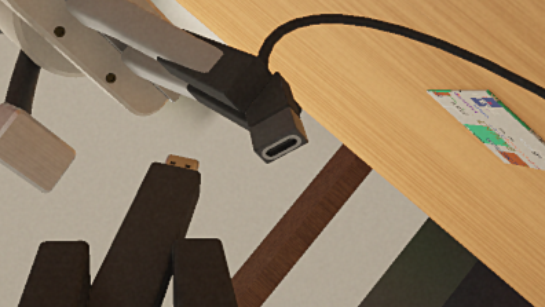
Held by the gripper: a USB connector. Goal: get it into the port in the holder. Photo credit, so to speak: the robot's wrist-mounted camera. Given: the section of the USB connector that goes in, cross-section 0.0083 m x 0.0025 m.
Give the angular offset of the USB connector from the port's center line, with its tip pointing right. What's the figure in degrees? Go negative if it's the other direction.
16
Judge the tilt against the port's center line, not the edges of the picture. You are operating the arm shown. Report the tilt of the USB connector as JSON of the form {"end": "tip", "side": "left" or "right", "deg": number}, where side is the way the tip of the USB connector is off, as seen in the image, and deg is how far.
{"end": "tip", "side": "right", "deg": 16}
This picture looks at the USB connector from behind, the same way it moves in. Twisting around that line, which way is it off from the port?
Clockwise.
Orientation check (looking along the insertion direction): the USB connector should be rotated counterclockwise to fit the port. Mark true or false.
True
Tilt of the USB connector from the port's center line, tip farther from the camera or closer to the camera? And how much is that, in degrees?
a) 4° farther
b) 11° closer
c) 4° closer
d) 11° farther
d
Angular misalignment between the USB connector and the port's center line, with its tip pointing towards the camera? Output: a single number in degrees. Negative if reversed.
-11
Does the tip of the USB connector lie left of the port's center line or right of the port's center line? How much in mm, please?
24.2 mm left
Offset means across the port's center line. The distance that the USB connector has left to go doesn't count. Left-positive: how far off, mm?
24.2 mm
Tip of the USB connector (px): (183, 160)
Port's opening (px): (281, 147)
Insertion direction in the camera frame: [-0.03, -0.59, 0.80]
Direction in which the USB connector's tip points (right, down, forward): [0.28, -0.46, 0.84]
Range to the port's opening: 14.1 cm
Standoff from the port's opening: 2.7 mm
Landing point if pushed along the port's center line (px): (183, 152)
